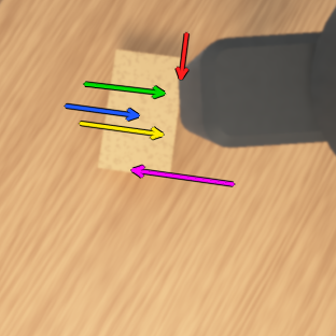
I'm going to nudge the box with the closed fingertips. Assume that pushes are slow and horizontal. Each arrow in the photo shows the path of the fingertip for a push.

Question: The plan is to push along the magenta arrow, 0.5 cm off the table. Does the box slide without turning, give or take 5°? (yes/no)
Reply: no
